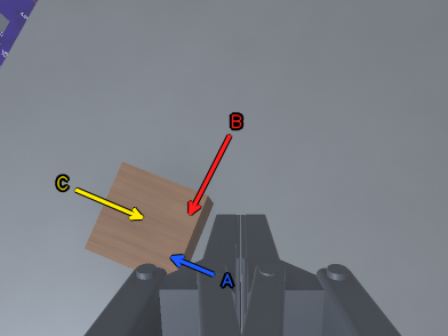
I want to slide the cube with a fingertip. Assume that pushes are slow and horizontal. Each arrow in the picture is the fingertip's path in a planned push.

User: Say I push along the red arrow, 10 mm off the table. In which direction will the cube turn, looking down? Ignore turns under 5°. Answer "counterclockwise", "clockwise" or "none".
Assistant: clockwise
